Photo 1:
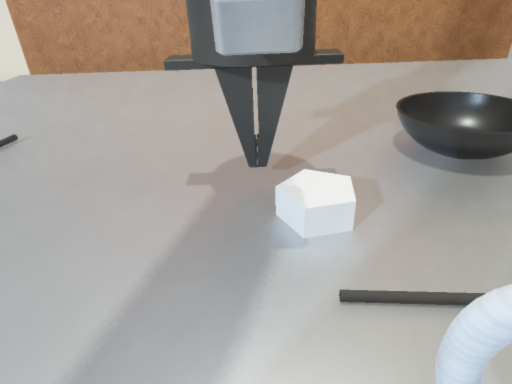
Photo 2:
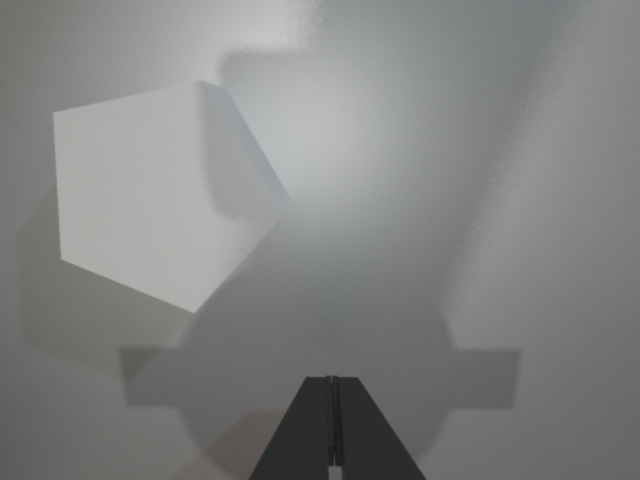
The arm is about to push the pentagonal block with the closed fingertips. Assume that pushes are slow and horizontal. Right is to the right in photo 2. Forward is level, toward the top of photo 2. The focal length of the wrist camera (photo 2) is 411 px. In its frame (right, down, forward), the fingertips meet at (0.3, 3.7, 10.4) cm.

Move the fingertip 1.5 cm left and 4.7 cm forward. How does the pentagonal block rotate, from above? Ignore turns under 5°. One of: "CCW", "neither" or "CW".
CCW
